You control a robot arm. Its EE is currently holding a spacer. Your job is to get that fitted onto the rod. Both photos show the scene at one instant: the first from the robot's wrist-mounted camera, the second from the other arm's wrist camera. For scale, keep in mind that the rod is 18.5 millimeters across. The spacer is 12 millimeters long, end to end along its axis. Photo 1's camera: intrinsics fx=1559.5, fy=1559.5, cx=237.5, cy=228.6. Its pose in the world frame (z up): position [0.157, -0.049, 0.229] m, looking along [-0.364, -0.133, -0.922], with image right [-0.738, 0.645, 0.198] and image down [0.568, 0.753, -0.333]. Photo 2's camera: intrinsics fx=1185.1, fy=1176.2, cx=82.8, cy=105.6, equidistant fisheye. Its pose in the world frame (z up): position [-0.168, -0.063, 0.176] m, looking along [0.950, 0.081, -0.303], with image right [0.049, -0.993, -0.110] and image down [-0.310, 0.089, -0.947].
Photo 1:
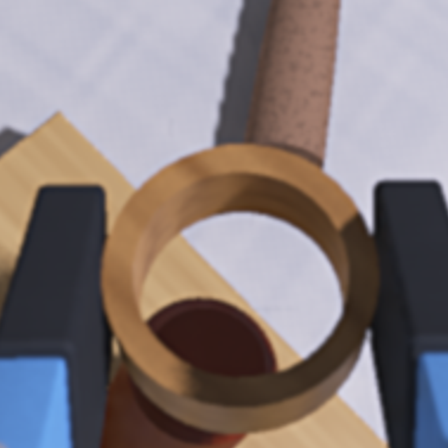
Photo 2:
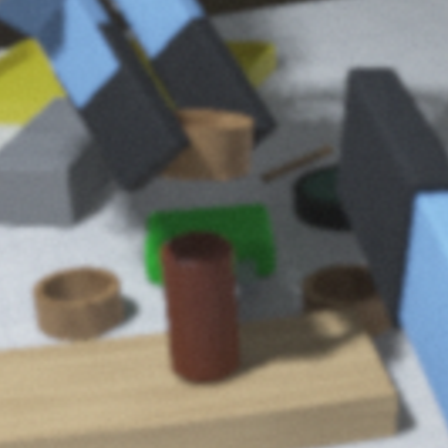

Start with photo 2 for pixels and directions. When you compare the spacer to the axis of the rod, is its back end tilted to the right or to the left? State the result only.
right

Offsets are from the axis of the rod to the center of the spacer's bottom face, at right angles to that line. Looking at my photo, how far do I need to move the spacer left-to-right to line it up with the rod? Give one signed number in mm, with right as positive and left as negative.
-1 mm

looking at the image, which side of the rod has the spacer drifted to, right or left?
right

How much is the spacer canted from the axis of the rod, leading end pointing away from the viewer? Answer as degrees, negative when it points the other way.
-9
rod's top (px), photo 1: [207, 365]
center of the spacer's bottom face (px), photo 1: [241, 307]
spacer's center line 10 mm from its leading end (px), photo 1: [240, 279]
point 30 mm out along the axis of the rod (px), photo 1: [260, 291]
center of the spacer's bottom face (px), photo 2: [193, 168]
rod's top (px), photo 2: [195, 242]
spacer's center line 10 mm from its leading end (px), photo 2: [195, 128]
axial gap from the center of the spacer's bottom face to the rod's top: 20 mm
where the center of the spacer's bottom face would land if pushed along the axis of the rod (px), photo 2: [199, 243]
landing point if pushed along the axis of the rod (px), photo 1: [207, 356]
